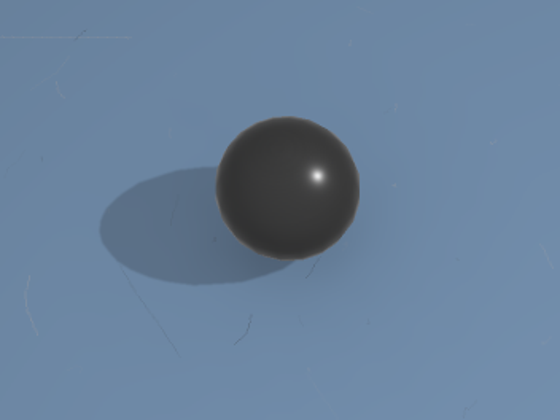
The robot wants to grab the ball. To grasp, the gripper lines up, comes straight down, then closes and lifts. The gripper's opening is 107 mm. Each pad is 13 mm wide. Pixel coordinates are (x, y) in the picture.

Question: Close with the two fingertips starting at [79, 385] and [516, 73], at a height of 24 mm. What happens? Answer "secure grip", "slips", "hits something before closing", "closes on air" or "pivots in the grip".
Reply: slips
